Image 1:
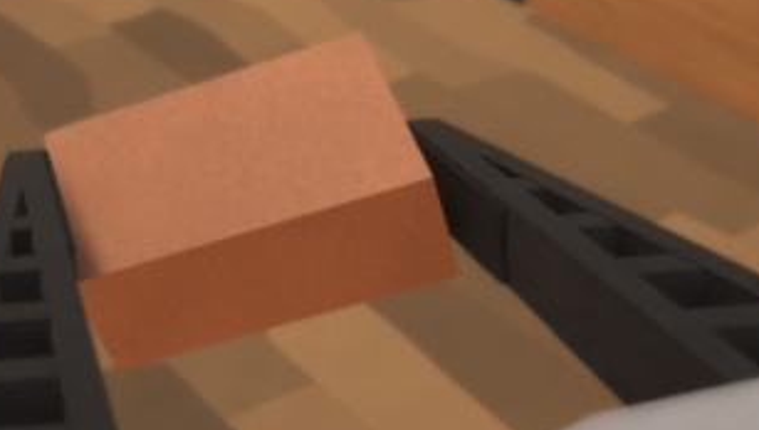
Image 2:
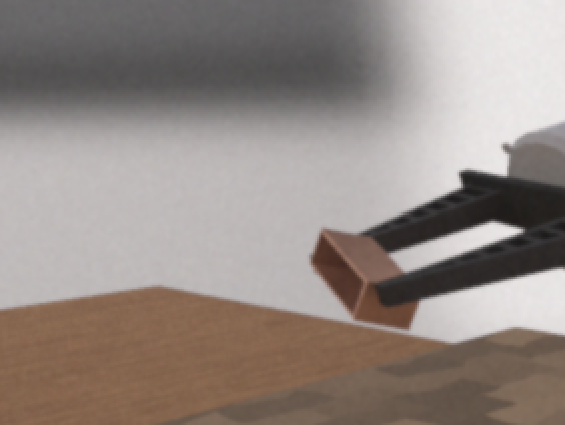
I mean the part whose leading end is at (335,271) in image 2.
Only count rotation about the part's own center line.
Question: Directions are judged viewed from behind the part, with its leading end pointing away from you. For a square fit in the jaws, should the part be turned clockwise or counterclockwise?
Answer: Clockwise
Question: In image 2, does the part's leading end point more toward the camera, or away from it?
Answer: Toward
